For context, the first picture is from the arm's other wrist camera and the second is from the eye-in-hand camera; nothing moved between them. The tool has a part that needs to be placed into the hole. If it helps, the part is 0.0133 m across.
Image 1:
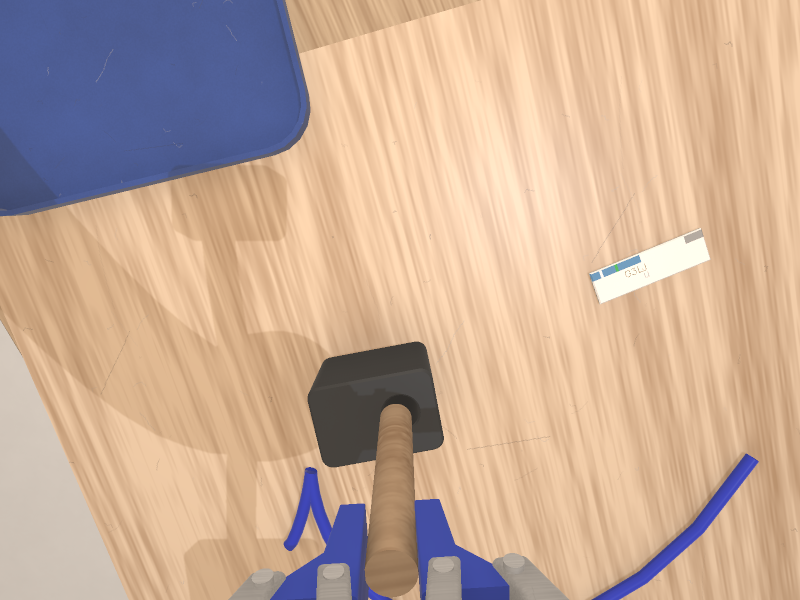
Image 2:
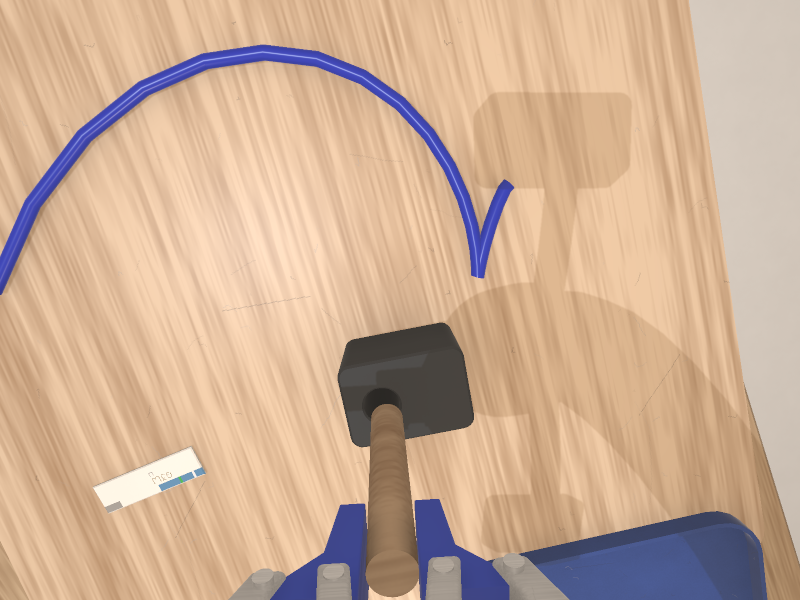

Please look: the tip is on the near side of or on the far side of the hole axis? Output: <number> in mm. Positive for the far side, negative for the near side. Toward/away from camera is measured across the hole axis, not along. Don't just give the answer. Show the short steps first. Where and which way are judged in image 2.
Image 2: tip at (386, 418), hole at (382, 405)
Image 1: tip at (395, 418), hole at (400, 412)
Let g be the gap along the axis, d the offset away from image 2's camera, and s the offset to the right in image 2
s ≈ 2.2 mm
In image 2 it looks 5.3 mm out along the axis: 0.39 g + 0.92 d - 0.01 s = 5.3
In image 1 it looks 2.3 mm out along the axis: 0.4 g - 0.91 d - 0.03 s = 2.3
Solving: g = 9.7 mm, d = 1.7 mm
Final answer: 1.7
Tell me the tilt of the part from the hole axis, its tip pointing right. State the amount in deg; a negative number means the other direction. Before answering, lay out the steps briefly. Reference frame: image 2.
Tip at (386, 418)
50 mm back along its center line: (389, 484)
If it were straight, that would be at (387, 484)
The difference has a component of 2.1 px right
At about 3.09 px/mm, that's 2.1 / 3.09 = 0.7 mm
Its rear end leans asin(0.7 / 50) = 1° that way, so its tip points left
Final answer: -1
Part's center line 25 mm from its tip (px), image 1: (395, 447)
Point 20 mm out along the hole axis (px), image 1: (401, 433)
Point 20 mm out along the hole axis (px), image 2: (381, 425)
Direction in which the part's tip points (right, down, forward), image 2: [-0.04, -0.19, 0.98]
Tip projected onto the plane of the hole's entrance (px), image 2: (386, 409)
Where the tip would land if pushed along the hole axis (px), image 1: (395, 409)
